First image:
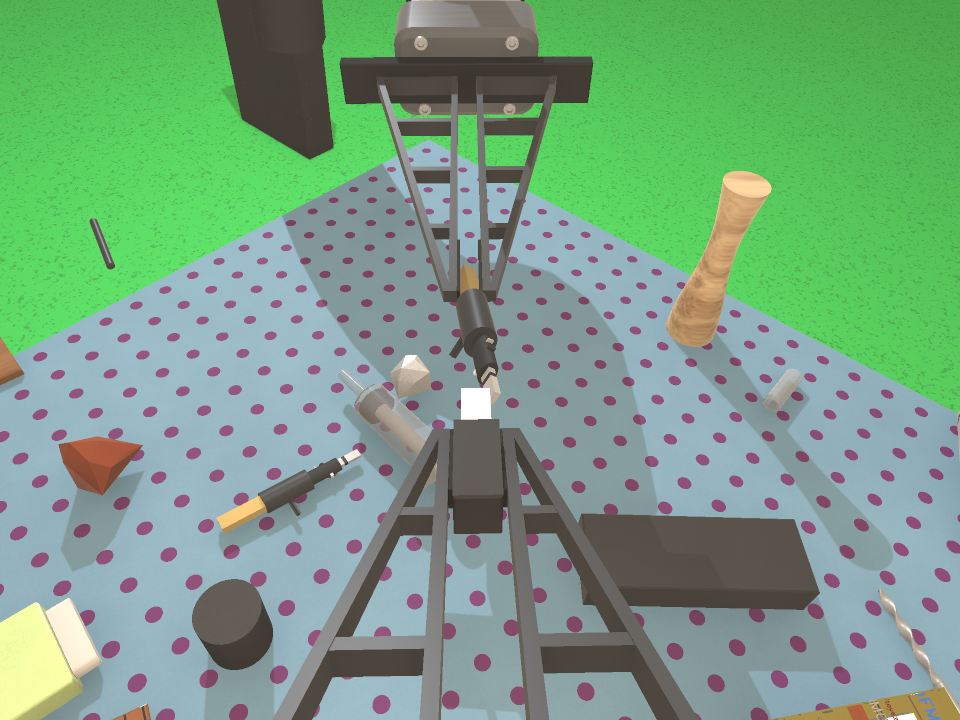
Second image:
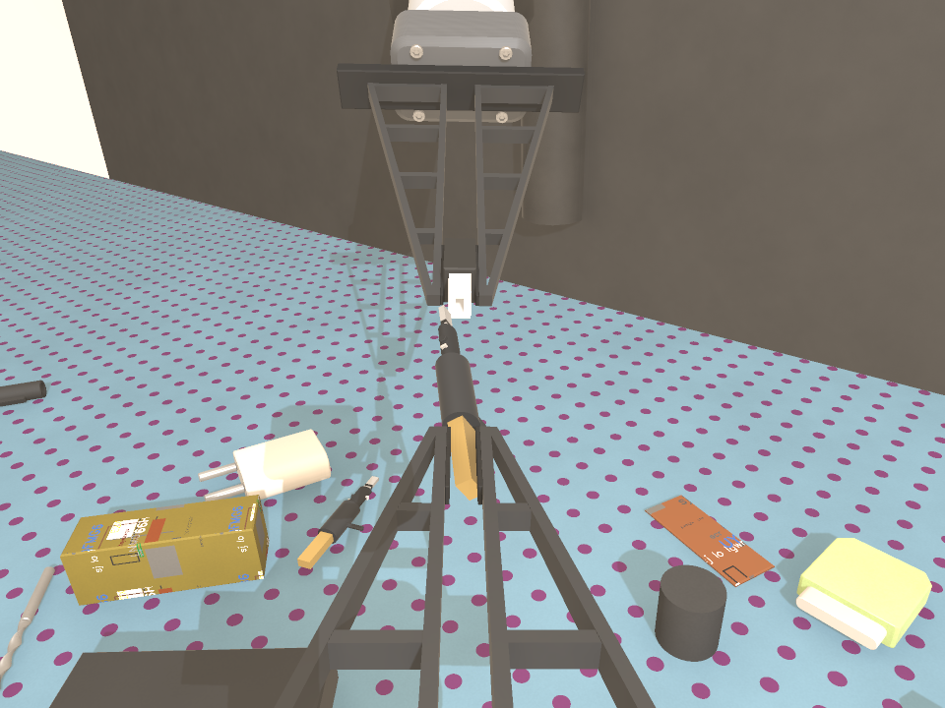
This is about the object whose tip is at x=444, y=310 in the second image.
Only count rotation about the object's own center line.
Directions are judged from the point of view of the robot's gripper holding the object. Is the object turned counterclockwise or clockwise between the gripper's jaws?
counterclockwise

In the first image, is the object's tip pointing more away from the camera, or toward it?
toward
